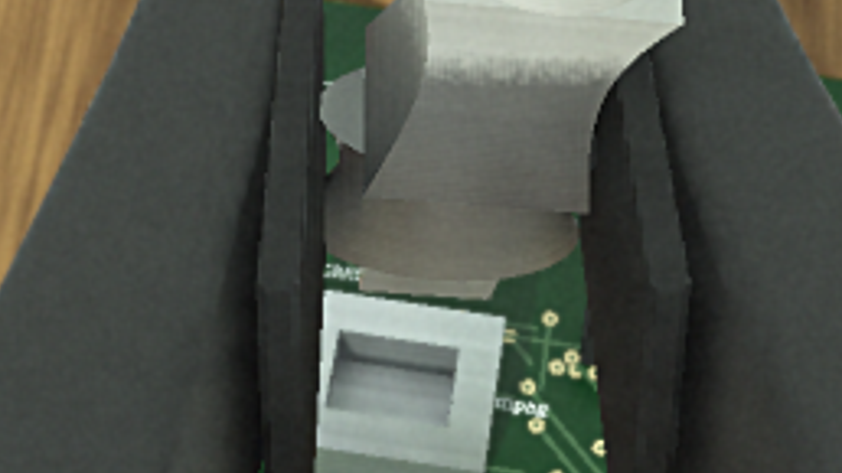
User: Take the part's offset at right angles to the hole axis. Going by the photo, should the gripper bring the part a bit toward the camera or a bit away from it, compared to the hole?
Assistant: A bit toward the camera, 1.8 mm.
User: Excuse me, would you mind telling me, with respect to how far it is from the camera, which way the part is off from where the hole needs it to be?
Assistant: Too far from the camera
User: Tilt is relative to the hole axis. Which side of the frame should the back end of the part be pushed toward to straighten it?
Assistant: Left
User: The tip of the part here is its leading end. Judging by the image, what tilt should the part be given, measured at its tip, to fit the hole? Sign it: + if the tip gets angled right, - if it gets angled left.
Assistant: 6.4°
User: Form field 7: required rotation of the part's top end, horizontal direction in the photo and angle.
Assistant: Left, 6.4°
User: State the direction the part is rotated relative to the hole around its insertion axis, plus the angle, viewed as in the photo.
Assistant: counterclockwise, 8.5°
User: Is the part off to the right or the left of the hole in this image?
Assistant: The right
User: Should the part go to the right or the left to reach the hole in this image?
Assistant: The left
